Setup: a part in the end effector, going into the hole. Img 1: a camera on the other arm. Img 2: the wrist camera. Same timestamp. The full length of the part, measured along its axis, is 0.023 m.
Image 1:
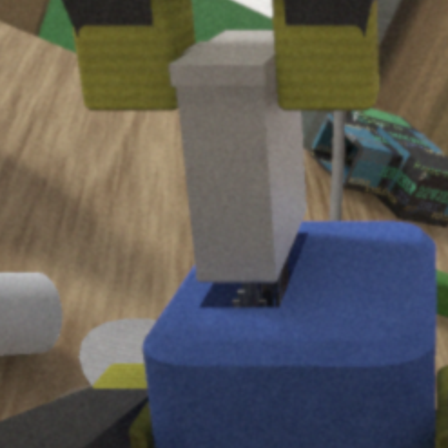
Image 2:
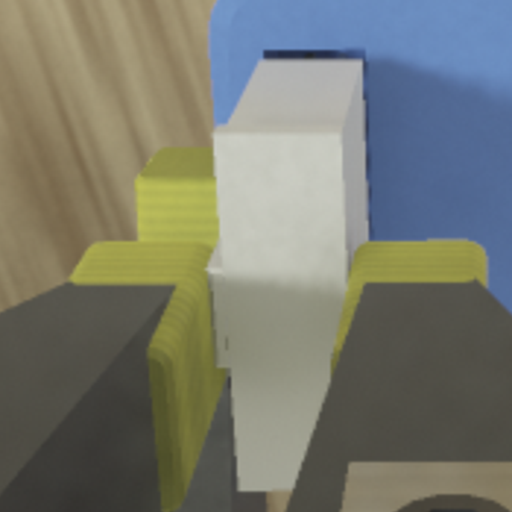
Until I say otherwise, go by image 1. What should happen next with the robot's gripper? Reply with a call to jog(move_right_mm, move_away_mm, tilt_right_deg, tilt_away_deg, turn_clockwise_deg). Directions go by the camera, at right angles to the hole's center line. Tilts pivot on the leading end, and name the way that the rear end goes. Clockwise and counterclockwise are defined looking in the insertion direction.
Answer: jog(0.0, 0.0, 0, 0, 0)
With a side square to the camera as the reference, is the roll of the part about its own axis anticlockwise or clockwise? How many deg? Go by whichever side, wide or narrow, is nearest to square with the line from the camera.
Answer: Clockwise, 10.6°
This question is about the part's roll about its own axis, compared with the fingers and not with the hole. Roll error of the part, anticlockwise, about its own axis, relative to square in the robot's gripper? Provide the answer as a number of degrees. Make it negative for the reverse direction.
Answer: 0.0
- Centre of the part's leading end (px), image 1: [257, 244]
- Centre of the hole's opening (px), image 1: [259, 266]
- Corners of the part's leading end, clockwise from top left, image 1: [241, 212], [306, 212], [276, 283], [196, 283]
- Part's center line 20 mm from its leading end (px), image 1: [244, 70]
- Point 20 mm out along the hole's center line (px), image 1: [246, 96]
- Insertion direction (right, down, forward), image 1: [0.00, 0.90, 0.43]
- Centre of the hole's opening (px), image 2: [321, 200]
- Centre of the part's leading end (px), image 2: [318, 211]
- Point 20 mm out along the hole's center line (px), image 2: [296, 291]
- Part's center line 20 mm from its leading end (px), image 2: [291, 305]
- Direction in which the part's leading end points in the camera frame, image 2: [-0.01, -0.37, 0.93]
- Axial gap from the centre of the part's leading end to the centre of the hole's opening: 3 mm
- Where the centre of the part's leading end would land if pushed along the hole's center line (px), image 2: [321, 200]
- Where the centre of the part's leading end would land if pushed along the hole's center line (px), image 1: [259, 266]
